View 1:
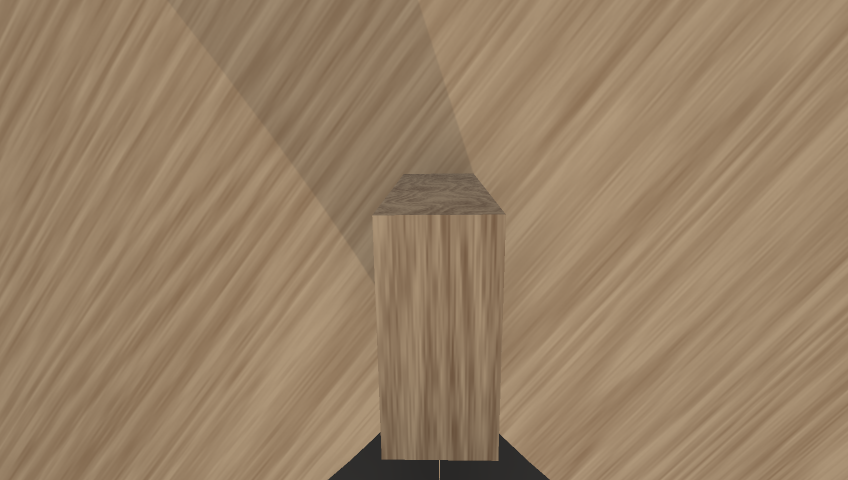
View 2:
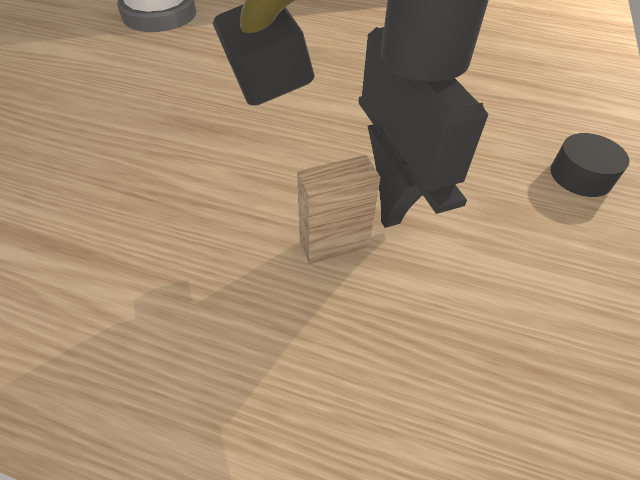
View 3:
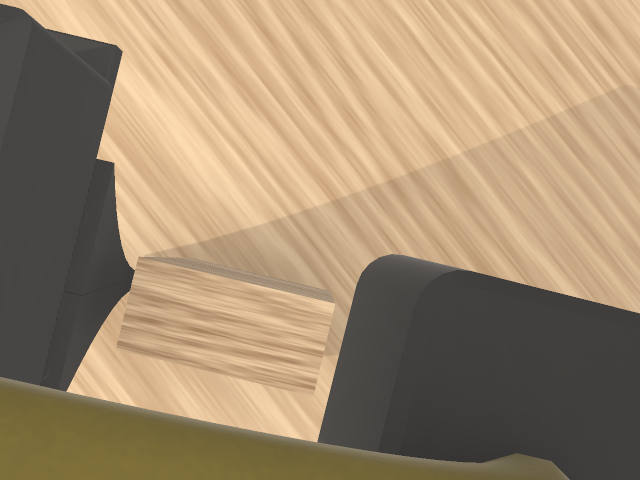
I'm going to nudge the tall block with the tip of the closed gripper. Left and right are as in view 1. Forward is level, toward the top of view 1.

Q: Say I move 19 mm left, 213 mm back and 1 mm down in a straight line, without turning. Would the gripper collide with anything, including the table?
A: Yes.
